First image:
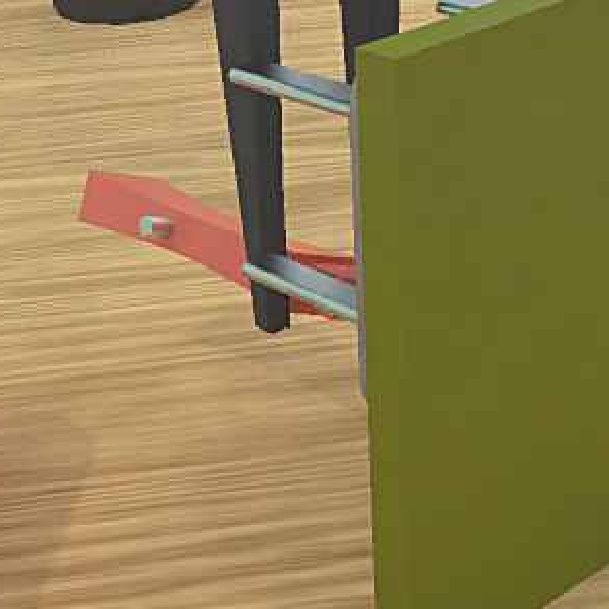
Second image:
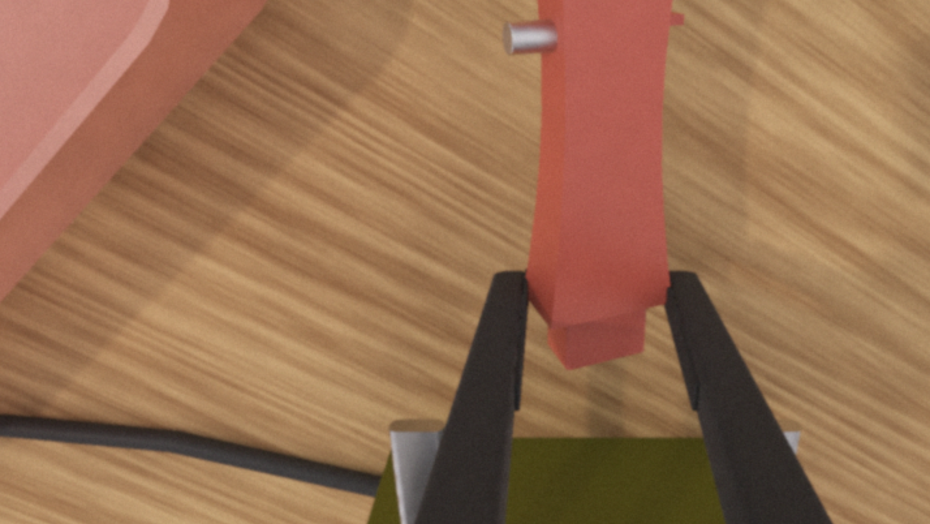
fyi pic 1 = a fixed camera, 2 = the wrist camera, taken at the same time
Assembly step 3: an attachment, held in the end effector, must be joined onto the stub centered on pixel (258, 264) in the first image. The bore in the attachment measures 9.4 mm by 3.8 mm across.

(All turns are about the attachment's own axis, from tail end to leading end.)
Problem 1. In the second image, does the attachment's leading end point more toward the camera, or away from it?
away

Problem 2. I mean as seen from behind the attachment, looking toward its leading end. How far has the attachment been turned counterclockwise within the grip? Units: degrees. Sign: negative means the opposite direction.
+23

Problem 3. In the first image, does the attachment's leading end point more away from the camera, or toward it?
toward
